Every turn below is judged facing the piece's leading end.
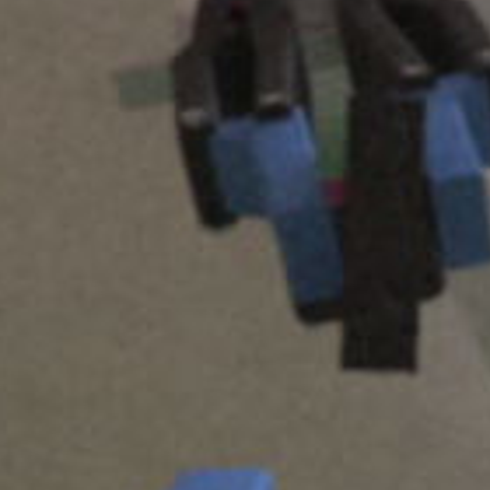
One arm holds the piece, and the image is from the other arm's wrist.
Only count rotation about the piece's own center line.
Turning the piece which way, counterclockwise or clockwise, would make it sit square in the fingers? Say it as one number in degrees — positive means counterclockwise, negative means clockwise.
14.5
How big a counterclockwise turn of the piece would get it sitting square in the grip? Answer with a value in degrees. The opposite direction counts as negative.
14.5
